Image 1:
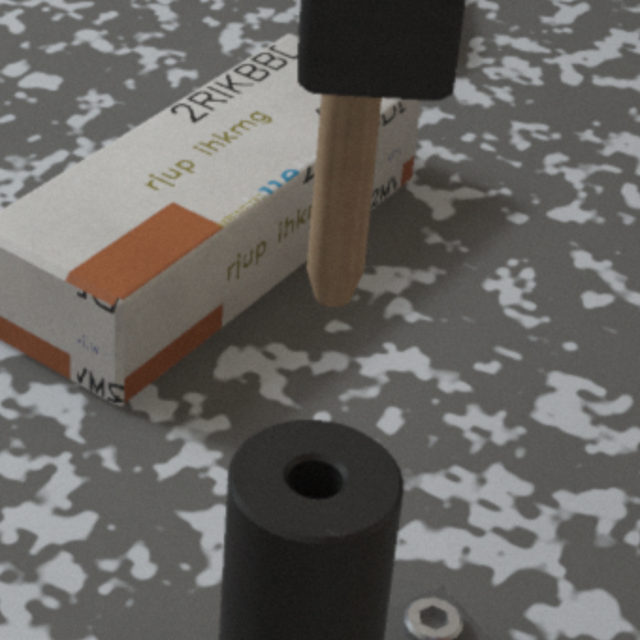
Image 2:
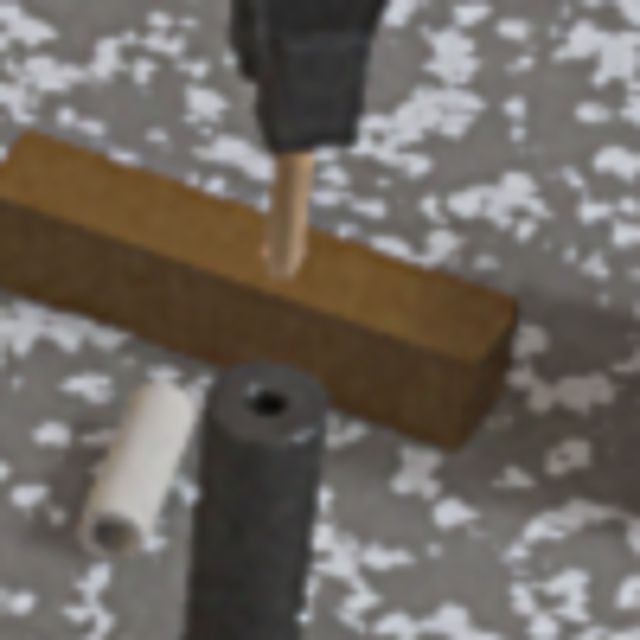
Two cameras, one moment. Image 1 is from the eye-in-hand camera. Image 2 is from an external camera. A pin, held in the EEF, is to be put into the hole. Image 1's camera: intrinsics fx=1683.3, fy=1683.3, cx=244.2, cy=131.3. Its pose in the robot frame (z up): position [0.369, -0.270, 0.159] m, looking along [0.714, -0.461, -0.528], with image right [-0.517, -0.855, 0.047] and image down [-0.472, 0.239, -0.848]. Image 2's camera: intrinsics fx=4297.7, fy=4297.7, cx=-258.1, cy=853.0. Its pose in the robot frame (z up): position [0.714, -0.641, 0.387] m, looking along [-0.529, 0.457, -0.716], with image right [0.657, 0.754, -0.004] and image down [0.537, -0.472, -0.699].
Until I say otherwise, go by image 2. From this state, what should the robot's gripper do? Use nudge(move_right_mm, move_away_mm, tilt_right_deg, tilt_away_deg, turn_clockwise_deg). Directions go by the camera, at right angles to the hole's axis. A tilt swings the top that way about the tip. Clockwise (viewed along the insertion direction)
nudge(0.0, 0.0, 0, 0, 0)
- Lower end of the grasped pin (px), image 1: (332, 295)
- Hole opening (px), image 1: (316, 475)
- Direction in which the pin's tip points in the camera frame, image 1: [-0.05, 0.85, 0.53]
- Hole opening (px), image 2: (267, 400)
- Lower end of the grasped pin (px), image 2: (281, 271)
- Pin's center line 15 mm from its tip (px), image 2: (292, 166)
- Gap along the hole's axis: 19 mm
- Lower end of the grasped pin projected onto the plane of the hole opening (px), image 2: (267, 401)
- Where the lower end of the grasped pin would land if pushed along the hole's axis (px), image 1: (316, 475)
